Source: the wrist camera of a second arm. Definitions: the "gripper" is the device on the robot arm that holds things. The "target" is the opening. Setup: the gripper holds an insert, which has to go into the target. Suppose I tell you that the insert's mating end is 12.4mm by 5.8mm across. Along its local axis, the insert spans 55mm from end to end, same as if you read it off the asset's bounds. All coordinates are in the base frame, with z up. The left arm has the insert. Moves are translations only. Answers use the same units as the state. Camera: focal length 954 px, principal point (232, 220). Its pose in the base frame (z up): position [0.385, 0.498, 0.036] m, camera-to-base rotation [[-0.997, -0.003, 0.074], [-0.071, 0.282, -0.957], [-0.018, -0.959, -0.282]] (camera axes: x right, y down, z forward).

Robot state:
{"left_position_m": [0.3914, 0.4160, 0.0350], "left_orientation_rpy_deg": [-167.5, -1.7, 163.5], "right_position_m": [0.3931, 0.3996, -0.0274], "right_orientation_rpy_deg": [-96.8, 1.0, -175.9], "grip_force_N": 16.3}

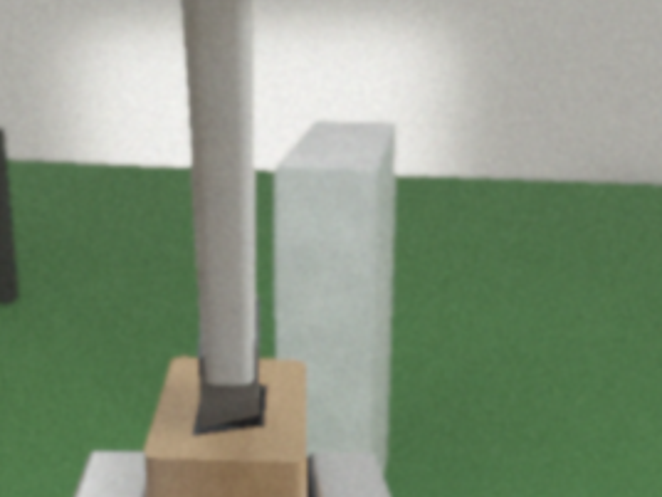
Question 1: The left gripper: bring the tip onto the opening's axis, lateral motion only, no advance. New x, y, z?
[0.3915, 0.4145, 0.0350]

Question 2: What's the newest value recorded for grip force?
16.3 N
